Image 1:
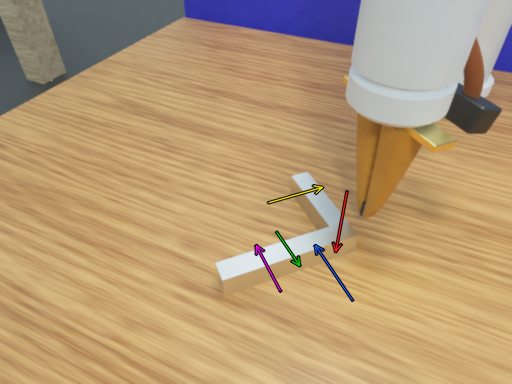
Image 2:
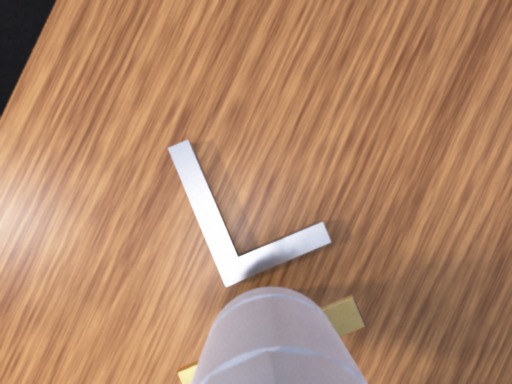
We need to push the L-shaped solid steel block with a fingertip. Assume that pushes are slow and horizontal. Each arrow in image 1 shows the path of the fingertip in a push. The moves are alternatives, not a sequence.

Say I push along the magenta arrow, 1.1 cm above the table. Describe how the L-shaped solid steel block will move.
It slides, and turns clockwise by about 30° (seen from above).

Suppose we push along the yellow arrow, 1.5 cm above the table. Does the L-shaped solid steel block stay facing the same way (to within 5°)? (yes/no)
no

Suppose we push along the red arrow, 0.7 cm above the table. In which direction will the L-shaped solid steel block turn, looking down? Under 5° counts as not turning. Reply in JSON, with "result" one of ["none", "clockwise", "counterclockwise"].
{"result": "clockwise"}
